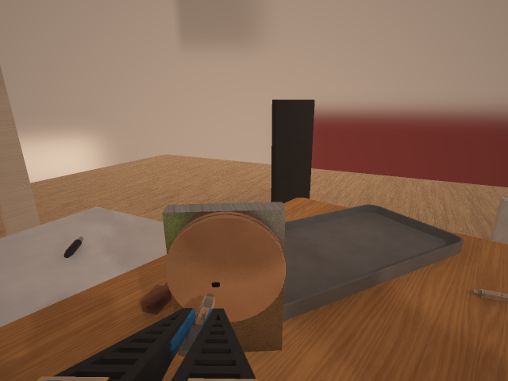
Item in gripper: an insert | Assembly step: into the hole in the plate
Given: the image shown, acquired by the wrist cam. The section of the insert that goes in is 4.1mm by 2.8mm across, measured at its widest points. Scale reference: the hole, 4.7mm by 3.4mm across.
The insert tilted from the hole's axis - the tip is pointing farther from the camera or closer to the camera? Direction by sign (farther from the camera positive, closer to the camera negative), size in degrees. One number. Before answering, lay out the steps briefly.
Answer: If it were straight, the insert would be seen about 37° from end-on
It's seen about 33° from end-on
Its tail end leans 37 - 33 = 4° closer to the camera, so its tip points farther from the camera
Answer: 4

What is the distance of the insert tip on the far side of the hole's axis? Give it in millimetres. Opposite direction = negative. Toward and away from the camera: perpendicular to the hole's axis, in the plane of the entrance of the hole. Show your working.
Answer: Tip at (210,296), hole at (215,284)
Gap along the axis ≈ 13.8 mm
Pushed straight in, it lands at (212,280)
Its miss has a component of 3.5 px closer to the camera
Scale that way ≈ 1.51 px/mm
Offset = 3.5 / 1.51 = 2.3 mm
Answer: -2.3

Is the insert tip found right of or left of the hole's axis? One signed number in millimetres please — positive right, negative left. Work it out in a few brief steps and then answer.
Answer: Tip at (210,296), hole at (215,284)
Gap along the axis ≈ 13.8 mm
Pushed straight in, it lands at (212,280)
Its miss has a component of 3.6 px left
Scale that way ≈ 1.76 px/mm
Offset = 3.6 / 1.76 = 2.0 mm
Answer: -2.0

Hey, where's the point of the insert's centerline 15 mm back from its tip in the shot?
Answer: (204,313)

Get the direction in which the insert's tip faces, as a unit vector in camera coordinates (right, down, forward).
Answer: [0.02, -0.22, 0.97]

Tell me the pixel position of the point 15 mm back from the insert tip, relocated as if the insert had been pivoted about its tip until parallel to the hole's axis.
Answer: (207,315)

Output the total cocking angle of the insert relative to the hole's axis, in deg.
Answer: 7
